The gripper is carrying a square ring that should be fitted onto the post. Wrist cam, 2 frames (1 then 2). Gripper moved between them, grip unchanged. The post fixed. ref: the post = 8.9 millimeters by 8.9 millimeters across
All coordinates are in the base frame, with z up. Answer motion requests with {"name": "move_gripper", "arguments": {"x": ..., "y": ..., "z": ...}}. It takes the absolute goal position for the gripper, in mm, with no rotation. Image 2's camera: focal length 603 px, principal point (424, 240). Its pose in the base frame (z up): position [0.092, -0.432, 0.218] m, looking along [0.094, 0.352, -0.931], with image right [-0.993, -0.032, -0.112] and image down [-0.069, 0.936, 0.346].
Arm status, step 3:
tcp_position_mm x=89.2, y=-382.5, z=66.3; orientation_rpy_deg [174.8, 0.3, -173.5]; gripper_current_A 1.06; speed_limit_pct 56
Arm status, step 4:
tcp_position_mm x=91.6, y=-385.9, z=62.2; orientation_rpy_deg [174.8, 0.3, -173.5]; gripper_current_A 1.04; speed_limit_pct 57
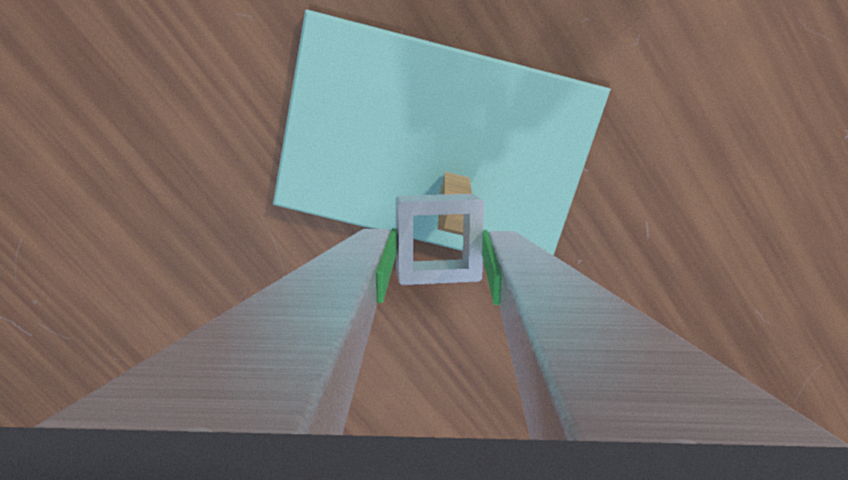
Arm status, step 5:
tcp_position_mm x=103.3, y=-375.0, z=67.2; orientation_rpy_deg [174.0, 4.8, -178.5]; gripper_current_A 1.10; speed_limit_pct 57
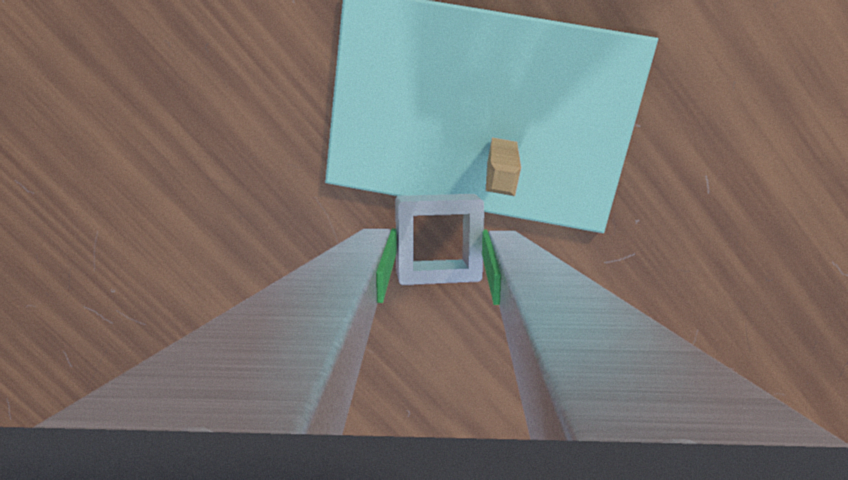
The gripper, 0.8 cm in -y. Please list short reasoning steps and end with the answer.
Now at x=103.3, y=-375.0, z=67.2
Move by x=0.0, y=-8.0, z=0.0
x: 103.3 + 0.0 = 103.3
y: -375.0 - 8.0 = -383.0
z: 67.2 + 0.0 = 67.2
Answer: {"name": "move_gripper", "arguments": {"x": 103.3, "y": -383.0, "z": 67.2}}
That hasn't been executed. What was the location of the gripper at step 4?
x=91.6, y=-385.9, z=62.2
